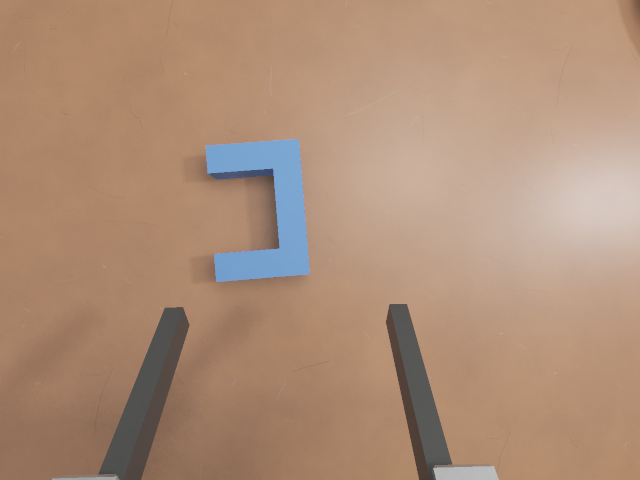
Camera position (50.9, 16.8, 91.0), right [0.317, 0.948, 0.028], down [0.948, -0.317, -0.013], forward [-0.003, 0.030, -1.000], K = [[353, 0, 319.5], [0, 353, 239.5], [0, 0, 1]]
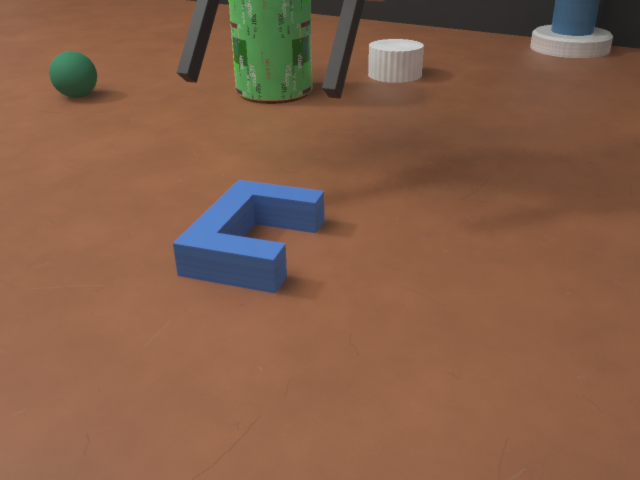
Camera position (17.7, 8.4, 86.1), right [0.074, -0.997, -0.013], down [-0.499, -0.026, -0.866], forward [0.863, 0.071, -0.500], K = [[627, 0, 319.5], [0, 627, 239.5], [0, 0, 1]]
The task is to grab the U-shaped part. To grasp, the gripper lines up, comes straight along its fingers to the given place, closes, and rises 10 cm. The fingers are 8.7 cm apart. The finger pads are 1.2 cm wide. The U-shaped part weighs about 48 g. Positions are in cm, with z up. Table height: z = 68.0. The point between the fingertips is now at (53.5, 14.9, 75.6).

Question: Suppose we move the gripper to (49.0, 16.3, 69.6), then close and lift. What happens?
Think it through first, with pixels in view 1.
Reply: Open fingertips: (219, 218) and (363, 216)
Their height above the table: 1.6 cm
Way in: clear.
The fingers overlap it by 1.0 cm from their tips.
Width at the pads: 1.7 cm
Once gripped, the pads press on it head-on.
Weight: about 48 g
Center of mass: (269, 210)
The pads can hold that.
Answer: It's held firmly, and lifts cleanly.

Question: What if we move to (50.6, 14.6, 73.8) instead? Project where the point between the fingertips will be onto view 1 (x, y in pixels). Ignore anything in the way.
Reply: (265, 252)

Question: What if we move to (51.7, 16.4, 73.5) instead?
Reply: (307, 262)
